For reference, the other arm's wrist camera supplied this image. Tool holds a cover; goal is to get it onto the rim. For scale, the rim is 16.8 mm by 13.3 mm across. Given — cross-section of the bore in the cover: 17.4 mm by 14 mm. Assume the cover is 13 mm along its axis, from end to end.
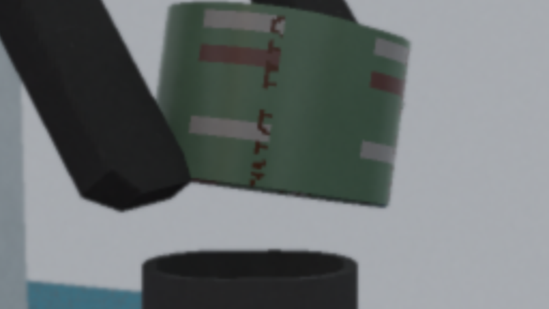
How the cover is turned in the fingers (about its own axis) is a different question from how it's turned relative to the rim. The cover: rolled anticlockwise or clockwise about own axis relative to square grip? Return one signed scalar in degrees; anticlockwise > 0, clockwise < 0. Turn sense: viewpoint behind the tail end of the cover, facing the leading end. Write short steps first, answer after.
Across its leading end, its midline runs from (170, 179) to (353, 204)
Square in the fingers, that would run from (183, 180) to (341, 203)
So it's rolled about 8° clockwise
So: -8

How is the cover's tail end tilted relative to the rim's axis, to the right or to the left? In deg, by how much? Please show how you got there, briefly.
Leading end at (268, 192)
10 mm back along its center line: (285, 68)
If it were straight, that would be at (268, 66)
The difference has a component of 17.3 px to the right
At about 12.67 px/mm, that's 17.3 / 12.67 = 1.4 mm
Its tail end leans asin(1.4 / 10) = 8° that way, so its leading end points to the left
So: 8° right

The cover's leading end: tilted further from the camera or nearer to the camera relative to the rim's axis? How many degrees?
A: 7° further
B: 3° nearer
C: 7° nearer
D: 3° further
C

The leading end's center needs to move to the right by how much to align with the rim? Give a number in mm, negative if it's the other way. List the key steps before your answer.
Leading end at (268, 192), rim at (249, 263)
Gap along the axis ≈ 5.2 mm
Pushed straight on, it lands at (268, 257)
Its miss has a component of 18.7 px to the right
Scale that way ≈ 12.66 px/mm
Offset = 18.7 / 12.66 = 1.5 mm
So: -1.5

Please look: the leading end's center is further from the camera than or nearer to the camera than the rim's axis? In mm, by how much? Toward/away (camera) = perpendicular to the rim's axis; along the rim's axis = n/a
2.9 mm further

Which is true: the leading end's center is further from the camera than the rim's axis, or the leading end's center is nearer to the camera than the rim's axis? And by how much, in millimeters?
2.9 mm further

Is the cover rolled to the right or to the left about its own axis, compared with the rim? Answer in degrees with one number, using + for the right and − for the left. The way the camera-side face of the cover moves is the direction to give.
40

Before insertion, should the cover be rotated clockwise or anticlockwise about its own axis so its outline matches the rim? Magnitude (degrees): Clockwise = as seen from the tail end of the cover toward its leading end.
40° clockwise
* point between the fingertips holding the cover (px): (273, 166)
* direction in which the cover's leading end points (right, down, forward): [-0.13, 0.99, 0.02]
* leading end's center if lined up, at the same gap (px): (249, 197)
